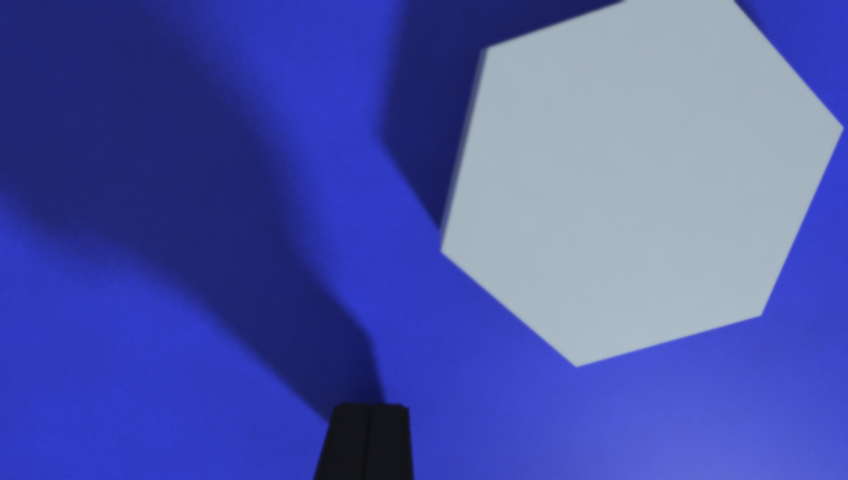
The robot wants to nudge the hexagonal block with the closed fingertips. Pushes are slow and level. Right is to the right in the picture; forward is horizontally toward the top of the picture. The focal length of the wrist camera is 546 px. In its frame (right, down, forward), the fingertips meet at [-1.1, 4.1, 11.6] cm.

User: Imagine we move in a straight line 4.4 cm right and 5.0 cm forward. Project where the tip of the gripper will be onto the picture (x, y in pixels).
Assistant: [600, 204]

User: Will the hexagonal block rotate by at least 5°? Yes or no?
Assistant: No
